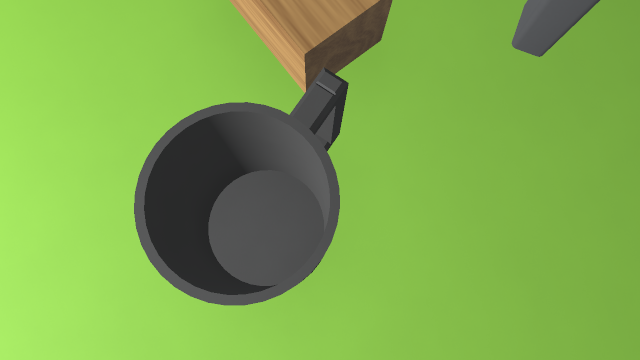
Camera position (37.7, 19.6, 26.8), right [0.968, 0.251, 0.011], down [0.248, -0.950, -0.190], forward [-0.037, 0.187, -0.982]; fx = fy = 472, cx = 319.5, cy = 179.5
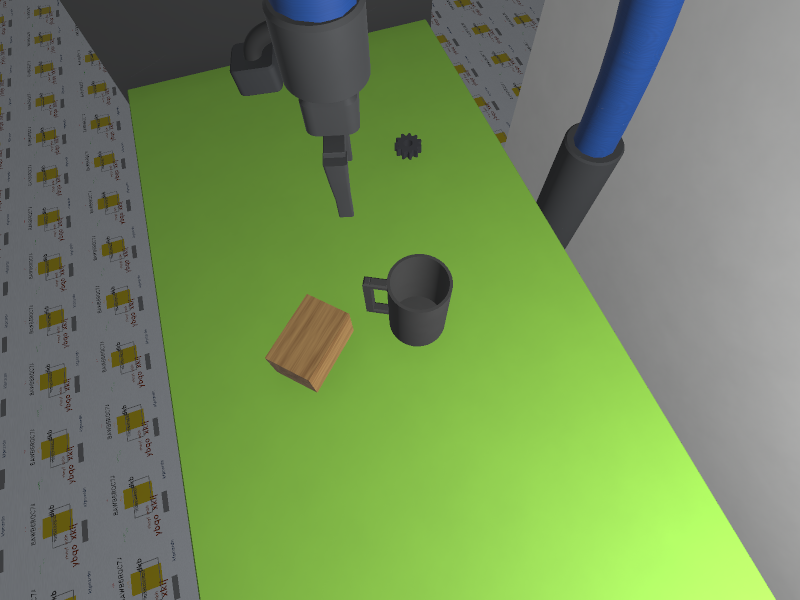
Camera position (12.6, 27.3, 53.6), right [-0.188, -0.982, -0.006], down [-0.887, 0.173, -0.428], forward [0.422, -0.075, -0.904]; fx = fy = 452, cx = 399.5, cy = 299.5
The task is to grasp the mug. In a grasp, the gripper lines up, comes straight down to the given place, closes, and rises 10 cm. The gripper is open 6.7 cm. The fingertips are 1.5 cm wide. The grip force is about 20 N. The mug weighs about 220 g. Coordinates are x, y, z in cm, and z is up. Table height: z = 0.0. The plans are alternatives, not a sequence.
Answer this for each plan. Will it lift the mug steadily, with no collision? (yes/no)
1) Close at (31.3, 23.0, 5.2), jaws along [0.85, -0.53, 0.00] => yes
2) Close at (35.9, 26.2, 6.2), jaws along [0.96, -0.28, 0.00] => yes
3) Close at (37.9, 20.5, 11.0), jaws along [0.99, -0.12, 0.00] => no
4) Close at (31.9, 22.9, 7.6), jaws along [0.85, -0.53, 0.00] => yes
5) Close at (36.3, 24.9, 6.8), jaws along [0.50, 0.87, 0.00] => yes
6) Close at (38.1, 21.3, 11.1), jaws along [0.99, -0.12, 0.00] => no
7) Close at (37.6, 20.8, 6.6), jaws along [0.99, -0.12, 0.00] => yes
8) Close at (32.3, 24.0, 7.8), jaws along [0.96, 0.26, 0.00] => no
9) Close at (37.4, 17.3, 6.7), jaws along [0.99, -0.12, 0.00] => no
